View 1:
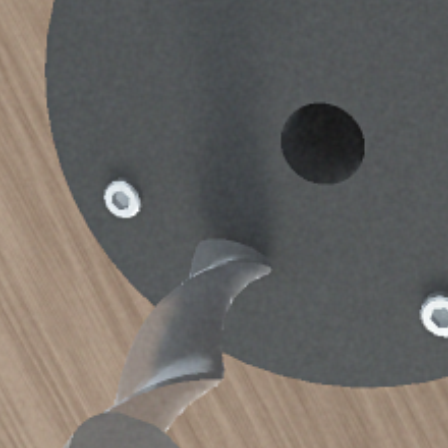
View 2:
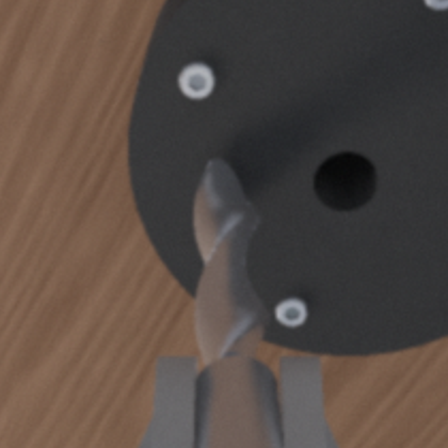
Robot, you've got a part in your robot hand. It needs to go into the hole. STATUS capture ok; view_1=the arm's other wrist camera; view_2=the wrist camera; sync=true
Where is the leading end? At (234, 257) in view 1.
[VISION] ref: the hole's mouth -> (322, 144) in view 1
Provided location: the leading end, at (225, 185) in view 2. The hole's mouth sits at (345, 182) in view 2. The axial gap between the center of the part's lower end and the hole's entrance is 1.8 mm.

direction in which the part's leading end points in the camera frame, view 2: [-0.04, -0.64, 0.77]
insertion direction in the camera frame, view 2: [0.02, -0.58, 0.82]
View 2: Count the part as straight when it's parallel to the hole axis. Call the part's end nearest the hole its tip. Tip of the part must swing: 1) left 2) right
2
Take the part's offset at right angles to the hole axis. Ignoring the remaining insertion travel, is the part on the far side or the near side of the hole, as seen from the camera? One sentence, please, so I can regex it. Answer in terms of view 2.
It is on the near side.
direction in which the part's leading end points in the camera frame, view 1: [0.29, -0.28, 0.91]
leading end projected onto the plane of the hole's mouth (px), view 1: (238, 251)
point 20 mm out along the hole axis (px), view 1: (272, 205)
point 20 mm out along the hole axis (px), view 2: (355, 242)
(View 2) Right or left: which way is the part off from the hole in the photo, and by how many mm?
Left, 18.5 mm
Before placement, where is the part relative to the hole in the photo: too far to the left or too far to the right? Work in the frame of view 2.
It's too far to the left.
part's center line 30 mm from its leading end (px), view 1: (158, 394)
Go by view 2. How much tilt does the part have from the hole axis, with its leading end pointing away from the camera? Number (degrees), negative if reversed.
-5
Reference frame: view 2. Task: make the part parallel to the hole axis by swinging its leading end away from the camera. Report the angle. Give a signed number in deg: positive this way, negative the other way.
5
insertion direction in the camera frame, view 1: [0.38, -0.28, 0.88]
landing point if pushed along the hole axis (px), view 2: (225, 180)
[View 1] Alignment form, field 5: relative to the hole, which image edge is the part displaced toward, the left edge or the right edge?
Left edge
